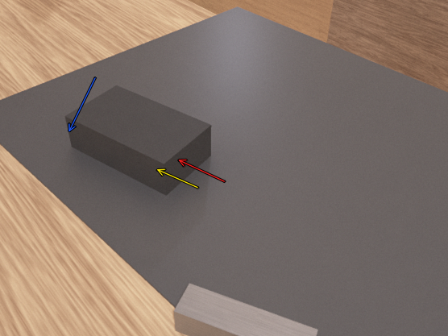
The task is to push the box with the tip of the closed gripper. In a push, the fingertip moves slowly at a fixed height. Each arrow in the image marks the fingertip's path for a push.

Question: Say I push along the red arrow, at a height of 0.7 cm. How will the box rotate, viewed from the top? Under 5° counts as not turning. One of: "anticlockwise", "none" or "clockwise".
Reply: none
